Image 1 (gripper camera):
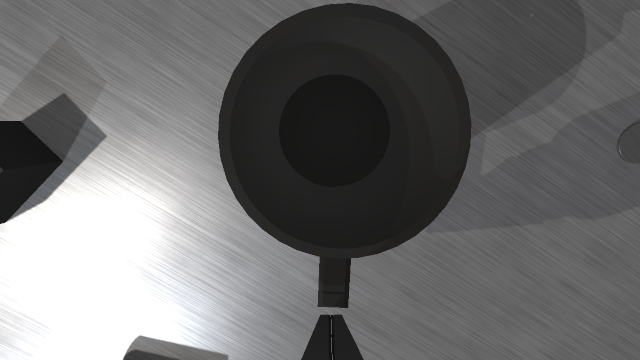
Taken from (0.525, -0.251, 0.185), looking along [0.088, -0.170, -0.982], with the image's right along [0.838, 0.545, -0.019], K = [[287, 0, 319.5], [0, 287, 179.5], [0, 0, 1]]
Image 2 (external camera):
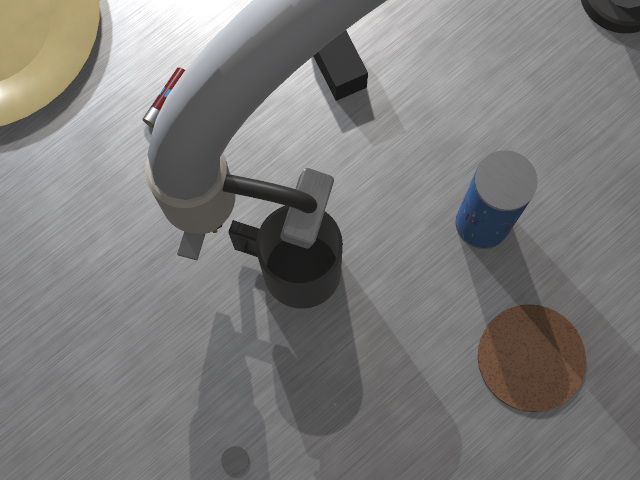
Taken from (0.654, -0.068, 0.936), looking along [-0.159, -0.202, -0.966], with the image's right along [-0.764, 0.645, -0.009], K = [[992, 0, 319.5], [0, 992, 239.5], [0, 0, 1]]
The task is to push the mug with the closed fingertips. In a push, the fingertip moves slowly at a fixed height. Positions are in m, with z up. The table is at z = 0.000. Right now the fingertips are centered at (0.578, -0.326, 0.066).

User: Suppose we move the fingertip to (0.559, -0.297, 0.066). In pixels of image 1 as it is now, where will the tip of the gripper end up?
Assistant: (332, 256)

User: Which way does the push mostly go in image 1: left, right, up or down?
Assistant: up

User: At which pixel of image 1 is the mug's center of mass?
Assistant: (335, 147)

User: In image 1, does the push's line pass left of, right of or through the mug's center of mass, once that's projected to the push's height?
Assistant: Through it

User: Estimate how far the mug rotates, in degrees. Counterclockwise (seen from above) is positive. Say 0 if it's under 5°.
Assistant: 0

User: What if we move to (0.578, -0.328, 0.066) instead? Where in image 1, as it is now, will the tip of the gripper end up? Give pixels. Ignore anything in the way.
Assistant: (329, 327)

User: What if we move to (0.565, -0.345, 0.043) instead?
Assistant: (293, 311)

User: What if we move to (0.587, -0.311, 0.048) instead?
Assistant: (361, 288)

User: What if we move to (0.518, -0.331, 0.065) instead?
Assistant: (217, 267)
